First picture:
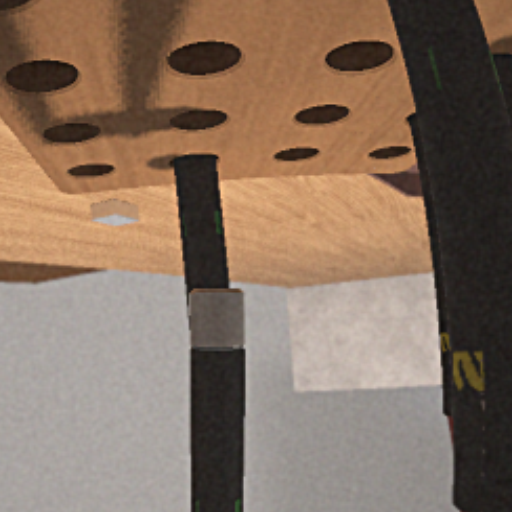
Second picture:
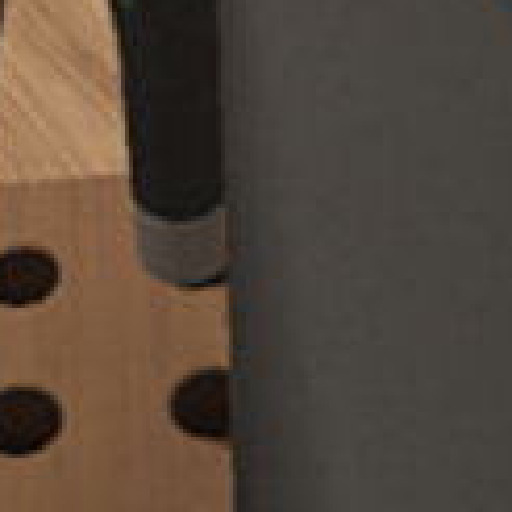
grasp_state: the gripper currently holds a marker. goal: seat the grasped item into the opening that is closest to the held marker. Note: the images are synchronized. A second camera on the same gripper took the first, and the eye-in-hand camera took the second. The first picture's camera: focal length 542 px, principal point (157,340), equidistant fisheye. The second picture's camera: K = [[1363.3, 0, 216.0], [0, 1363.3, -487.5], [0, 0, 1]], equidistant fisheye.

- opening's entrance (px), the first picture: (198,122)
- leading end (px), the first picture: (216,288)
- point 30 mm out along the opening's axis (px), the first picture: (212,245)
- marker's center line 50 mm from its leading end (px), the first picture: (216,503)
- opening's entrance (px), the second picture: (213,401)
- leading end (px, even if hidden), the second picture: (183,255)
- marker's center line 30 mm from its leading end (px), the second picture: (173,94)
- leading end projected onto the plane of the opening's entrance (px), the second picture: (213,404)
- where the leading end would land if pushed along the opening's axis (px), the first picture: (198,121)
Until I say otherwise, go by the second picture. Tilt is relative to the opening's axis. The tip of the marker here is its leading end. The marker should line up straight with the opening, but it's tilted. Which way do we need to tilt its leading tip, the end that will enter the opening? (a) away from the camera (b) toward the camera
a
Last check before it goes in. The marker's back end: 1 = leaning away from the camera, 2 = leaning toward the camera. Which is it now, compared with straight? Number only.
1
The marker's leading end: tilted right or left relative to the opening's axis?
left
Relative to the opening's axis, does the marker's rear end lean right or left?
right
